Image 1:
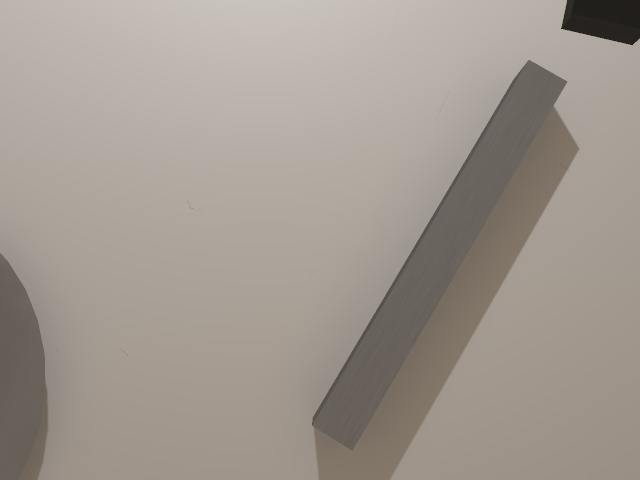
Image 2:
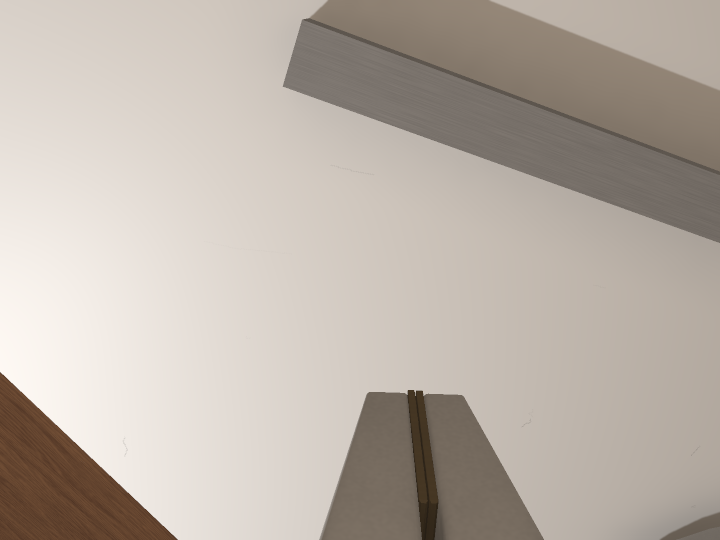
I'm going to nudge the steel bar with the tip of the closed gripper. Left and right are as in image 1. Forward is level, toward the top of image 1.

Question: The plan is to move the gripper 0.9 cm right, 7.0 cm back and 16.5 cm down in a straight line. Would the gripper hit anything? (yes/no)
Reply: yes
